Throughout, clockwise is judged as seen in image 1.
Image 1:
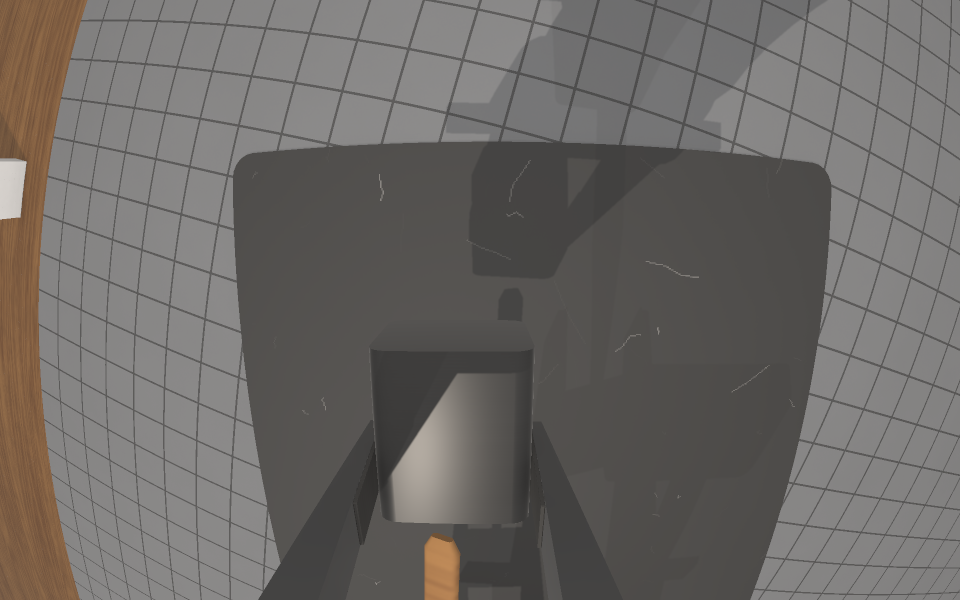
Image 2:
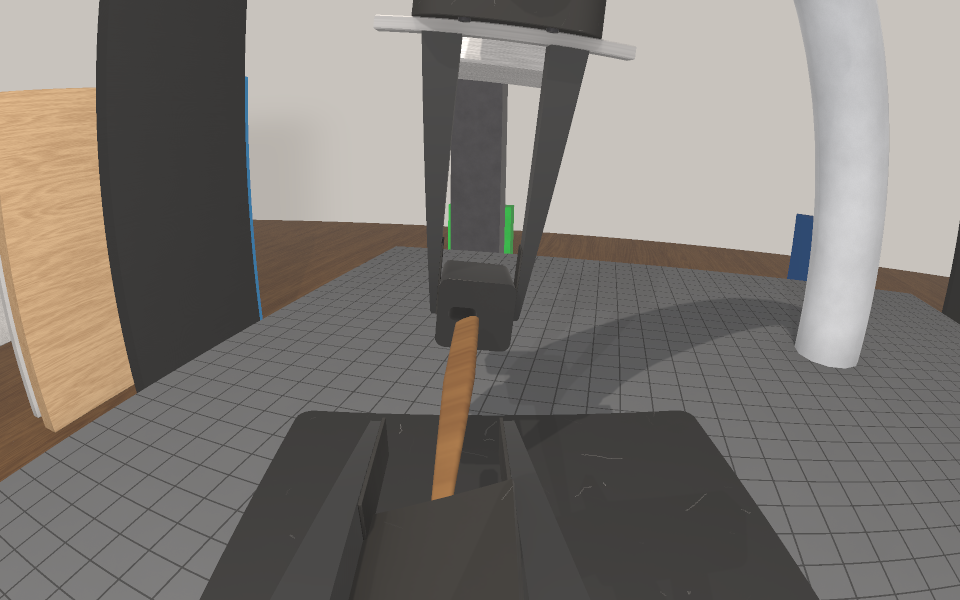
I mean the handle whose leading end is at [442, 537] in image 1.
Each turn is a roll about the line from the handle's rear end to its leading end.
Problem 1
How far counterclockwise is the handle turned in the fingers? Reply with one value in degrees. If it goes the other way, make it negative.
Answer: -20
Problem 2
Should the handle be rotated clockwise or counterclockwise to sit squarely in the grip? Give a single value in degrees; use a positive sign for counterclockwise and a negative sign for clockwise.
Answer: 20
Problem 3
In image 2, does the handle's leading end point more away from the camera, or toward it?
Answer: Away
